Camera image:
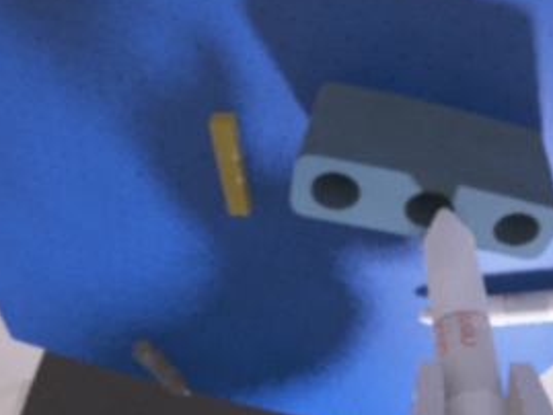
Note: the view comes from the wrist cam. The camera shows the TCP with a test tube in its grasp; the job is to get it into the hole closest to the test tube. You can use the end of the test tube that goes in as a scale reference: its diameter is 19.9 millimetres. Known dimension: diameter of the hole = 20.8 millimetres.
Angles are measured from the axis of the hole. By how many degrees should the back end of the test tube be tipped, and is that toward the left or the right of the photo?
5°, toward the left.
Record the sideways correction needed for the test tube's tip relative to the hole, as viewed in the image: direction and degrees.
Right, 5°
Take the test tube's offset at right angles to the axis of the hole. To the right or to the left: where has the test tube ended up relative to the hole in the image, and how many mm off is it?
To the right, 6.1 mm
